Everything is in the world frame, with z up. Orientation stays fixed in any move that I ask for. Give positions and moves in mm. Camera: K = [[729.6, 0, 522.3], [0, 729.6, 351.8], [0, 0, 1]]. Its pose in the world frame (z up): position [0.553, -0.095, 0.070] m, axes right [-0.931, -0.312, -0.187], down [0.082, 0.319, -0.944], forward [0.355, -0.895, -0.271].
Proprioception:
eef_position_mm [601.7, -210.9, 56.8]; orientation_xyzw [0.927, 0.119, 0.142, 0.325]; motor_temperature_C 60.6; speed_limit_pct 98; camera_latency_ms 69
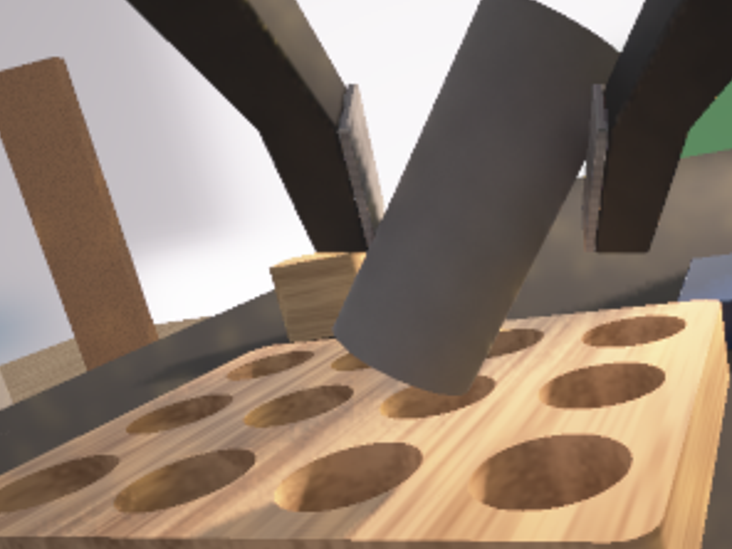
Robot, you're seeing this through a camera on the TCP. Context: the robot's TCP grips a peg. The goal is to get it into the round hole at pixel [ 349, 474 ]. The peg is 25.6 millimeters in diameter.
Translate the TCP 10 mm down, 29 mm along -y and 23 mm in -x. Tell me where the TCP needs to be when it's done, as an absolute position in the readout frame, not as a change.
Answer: [578.7, -239.9, 46.8]
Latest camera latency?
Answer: 69 ms
